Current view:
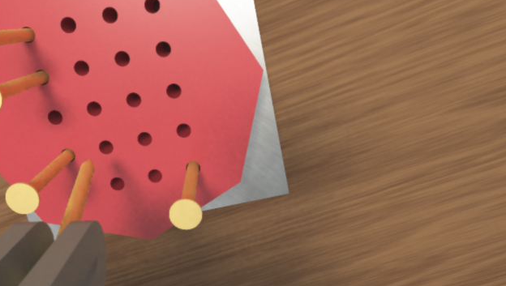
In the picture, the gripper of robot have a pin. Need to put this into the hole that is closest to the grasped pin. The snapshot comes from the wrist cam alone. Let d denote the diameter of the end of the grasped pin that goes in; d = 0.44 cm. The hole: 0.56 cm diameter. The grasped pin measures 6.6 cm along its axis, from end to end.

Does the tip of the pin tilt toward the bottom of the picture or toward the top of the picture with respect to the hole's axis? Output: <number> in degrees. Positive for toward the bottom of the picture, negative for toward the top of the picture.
-6
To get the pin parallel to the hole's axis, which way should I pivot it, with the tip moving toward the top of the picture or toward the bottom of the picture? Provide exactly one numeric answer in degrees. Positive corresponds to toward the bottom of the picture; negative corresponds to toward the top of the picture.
+6
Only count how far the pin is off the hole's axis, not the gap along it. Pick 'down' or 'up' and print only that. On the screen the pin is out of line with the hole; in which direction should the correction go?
down
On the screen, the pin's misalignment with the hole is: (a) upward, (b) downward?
(a) upward
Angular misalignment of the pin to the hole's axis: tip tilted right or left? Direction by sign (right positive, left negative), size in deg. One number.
-7
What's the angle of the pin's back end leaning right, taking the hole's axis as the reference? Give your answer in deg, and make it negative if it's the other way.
+7
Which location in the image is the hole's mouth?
(106, 147)
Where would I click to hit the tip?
(90, 159)
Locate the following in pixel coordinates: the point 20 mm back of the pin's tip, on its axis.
(82, 186)
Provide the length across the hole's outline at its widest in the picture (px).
15 px
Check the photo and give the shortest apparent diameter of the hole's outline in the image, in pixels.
14 px
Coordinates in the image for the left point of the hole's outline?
(98, 147)
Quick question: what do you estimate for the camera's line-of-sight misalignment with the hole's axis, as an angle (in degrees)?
21 deg
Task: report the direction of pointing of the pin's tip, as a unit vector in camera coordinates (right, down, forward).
[-0.12, -0.41, 0.90]
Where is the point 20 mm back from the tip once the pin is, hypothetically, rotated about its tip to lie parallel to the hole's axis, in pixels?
(72, 180)
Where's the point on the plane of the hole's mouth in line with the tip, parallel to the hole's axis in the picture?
(105, 142)
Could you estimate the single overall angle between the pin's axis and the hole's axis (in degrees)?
10 deg
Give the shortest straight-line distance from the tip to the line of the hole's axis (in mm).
1.9 mm
